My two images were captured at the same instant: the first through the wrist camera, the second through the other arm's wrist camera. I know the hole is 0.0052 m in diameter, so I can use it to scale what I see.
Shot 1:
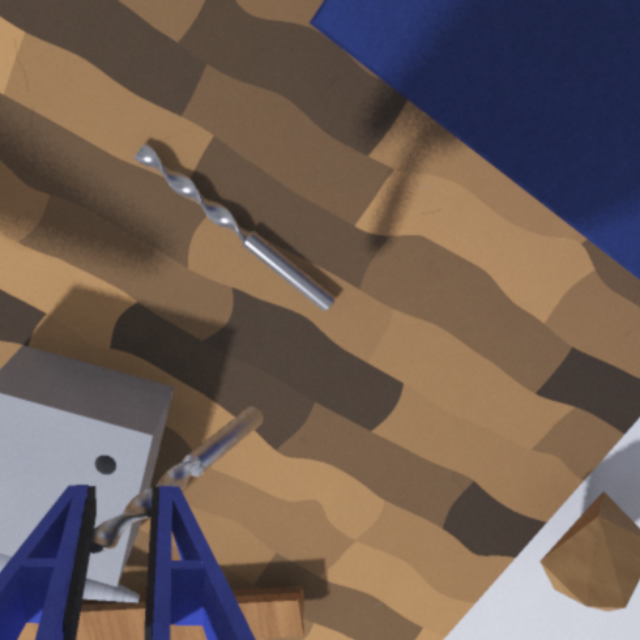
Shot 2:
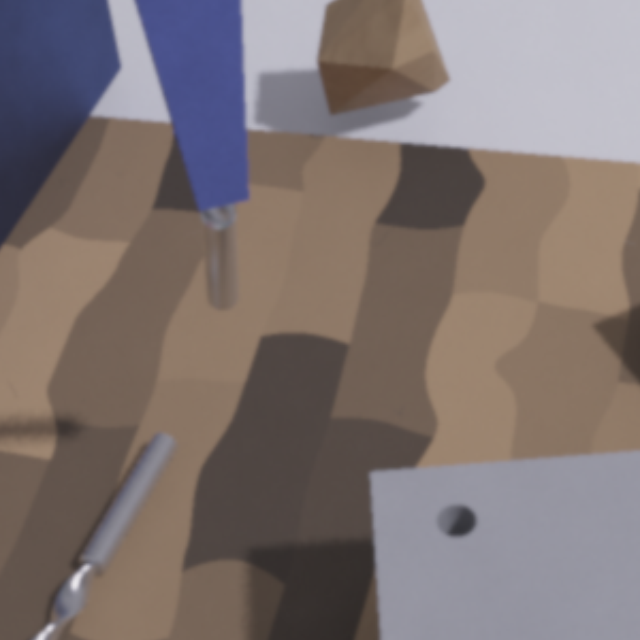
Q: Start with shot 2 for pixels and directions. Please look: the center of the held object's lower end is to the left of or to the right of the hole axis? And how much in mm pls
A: Left, 27 mm
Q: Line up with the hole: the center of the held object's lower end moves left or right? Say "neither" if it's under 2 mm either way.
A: Right
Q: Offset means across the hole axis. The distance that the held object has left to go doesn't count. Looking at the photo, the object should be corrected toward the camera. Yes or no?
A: Yes
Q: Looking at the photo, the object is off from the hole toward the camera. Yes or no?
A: No
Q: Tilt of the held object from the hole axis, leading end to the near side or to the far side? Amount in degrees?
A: Far side, 21 degrees
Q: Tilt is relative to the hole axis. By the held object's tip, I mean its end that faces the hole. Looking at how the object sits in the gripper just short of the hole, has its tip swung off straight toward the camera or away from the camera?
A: Its tip has swung 21° away from the camera.
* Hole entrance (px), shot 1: x=105, y=464
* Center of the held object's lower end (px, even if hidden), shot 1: x=254, y=415
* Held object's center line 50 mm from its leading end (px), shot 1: x=116, y=528
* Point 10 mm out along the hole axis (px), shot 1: x=95, y=485
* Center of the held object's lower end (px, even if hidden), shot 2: x=222, y=297
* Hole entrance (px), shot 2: x=456, y=520
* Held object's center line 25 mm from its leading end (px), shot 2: x=218, y=213
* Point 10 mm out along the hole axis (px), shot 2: x=454, y=472
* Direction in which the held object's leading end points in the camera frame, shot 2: [-0.08, 0.41, 0.91]
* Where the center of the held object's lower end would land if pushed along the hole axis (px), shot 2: x=235, y=368
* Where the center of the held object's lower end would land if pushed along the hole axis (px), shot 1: x=260, y=389
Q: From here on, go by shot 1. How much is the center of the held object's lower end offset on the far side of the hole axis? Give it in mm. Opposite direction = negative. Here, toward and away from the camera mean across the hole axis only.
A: -32
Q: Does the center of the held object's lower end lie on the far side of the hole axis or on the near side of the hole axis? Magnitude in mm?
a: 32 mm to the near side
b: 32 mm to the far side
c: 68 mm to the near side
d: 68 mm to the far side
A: a
